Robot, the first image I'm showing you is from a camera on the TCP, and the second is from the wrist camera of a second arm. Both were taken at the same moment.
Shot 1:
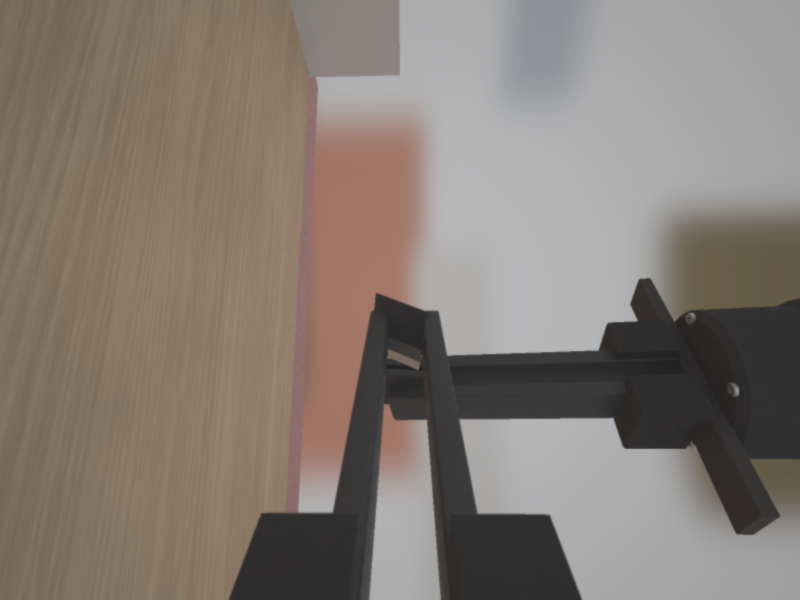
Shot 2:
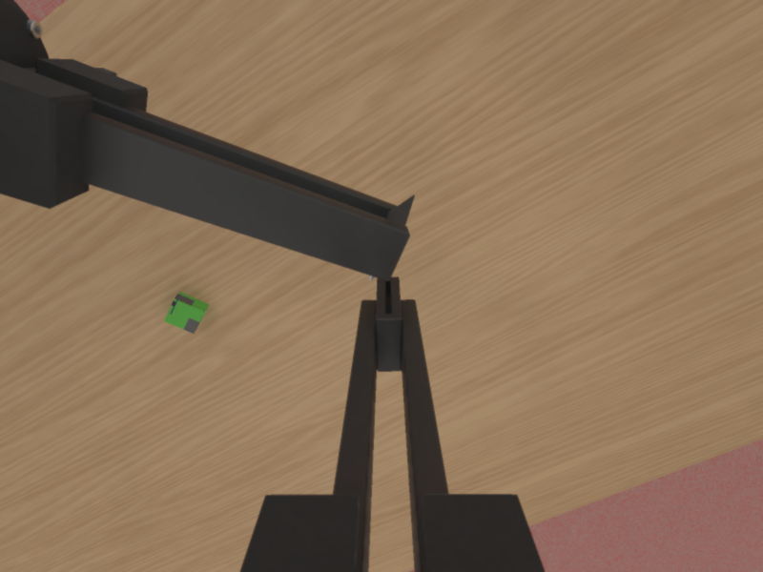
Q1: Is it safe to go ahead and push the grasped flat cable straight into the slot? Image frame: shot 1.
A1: No. Tilt the grasped flat cable's back end 6.7° left and 14.6° toward the camera, pivoting on its leading end. Turn it 25.1° counterclockwise, as seen from its back end. Move the grasped flat cable 7.9 mm right and 1.3 mm away from the camera. Then guide it straight in.

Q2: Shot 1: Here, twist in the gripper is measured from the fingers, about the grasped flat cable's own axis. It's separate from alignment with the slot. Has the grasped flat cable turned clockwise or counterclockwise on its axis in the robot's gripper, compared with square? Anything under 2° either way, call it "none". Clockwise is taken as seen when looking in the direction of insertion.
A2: Clockwise
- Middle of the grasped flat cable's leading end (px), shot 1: (394, 358)
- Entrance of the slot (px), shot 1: (412, 367)
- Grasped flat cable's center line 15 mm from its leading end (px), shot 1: (398, 329)
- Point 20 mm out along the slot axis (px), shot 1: (413, 338)
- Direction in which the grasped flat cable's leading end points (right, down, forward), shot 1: [-0.11, 0.86, 0.50]
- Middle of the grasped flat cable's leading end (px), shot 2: (383, 267)
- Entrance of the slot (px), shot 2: (388, 295)
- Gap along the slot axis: 8.1 mm
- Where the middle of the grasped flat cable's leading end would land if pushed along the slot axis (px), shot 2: (383, 285)
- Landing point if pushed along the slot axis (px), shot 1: (394, 370)

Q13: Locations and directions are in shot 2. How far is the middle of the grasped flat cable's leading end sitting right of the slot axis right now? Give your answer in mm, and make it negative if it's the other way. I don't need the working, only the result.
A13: -1.8

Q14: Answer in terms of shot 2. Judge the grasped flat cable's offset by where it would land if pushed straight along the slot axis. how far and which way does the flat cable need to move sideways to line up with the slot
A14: 1.8 mm right
